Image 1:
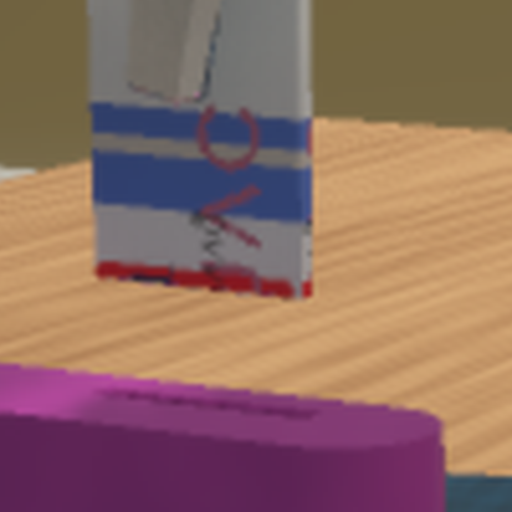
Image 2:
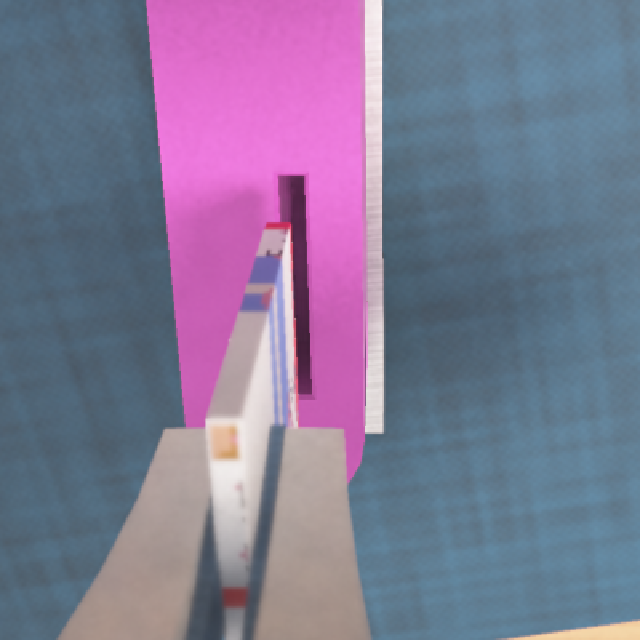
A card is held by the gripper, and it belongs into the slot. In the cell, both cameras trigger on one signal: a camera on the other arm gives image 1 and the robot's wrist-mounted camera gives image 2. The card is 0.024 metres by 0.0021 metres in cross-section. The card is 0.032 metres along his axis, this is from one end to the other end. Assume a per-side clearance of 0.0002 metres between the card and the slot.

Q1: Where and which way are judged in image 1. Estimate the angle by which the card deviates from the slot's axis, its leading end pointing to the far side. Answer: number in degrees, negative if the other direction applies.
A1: 0
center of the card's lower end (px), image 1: (203, 287)
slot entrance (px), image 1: (206, 402)
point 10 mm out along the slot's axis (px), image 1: (203, 303)
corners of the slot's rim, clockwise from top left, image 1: (95, 393), (110, 388), (319, 411), (305, 417)
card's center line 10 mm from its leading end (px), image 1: (201, 187)
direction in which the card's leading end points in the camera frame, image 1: [-0.02, 0.98, 0.22]
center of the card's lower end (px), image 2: (284, 344)
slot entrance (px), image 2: (295, 291)
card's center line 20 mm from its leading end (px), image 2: (258, 472)
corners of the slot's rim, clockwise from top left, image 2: (277, 176), (304, 176), (311, 396), (287, 396)
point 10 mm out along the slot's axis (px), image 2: (286, 336)
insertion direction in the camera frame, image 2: [0.00, -0.40, 0.92]
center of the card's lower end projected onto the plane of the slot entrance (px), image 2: (295, 291)
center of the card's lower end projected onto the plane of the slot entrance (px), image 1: (206, 402)
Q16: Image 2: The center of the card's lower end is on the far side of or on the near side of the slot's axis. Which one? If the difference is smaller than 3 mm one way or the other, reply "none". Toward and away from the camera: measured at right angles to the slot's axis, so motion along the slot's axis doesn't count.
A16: none
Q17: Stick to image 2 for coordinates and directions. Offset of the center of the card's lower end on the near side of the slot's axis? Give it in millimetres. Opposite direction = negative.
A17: 0
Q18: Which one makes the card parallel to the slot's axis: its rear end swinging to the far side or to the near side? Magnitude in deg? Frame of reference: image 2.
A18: 1° to the near side
